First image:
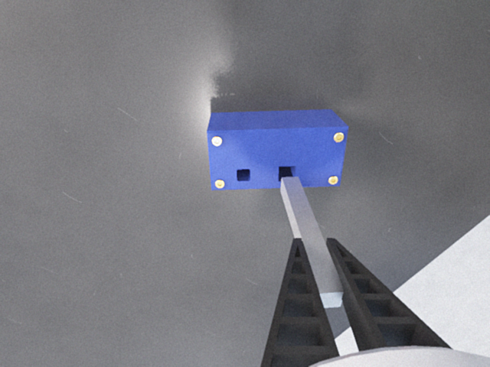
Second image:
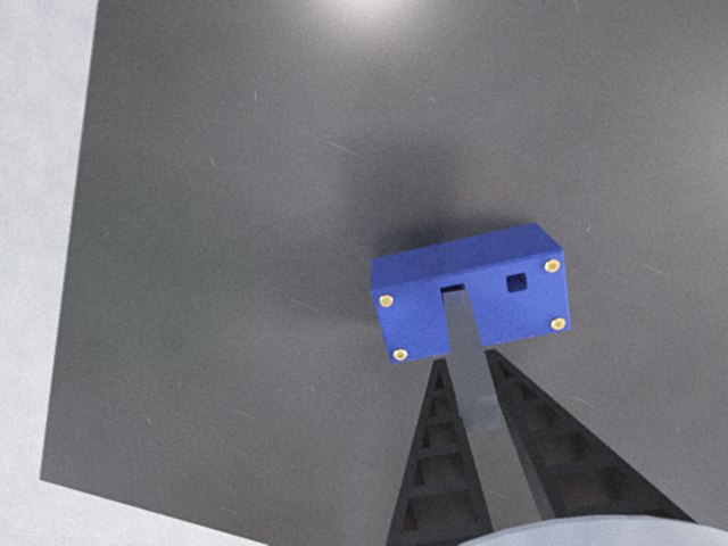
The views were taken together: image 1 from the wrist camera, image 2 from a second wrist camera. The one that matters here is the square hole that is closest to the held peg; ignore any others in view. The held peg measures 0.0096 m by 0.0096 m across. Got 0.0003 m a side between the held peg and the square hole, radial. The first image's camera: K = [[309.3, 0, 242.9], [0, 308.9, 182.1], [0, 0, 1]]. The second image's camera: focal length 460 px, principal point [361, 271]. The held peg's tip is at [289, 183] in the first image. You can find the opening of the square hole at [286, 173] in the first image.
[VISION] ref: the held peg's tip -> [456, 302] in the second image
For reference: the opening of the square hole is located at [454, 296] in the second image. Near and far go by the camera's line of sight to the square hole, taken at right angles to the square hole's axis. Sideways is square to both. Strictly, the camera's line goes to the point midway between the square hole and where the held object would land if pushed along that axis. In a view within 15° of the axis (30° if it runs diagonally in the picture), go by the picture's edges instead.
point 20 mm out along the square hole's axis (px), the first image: [292, 190]
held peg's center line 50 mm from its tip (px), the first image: [312, 248]
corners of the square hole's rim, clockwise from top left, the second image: [439, 287], [464, 282], [468, 304], [444, 308]
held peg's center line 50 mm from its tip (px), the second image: [468, 362]
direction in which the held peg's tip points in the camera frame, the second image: [0.12, -0.30, 0.95]
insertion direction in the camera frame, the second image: [0.04, -0.40, 0.92]
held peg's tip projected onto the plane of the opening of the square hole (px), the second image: [453, 292]
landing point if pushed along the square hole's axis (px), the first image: [286, 176]

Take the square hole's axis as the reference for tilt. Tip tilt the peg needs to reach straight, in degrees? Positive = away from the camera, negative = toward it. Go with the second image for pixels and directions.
-7°

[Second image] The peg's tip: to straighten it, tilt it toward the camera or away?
Toward, by 7°.

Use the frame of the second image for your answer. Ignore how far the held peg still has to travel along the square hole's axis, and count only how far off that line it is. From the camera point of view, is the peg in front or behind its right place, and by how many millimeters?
In front, 1.8 mm

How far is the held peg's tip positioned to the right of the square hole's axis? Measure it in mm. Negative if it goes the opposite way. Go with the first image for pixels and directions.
-0.5
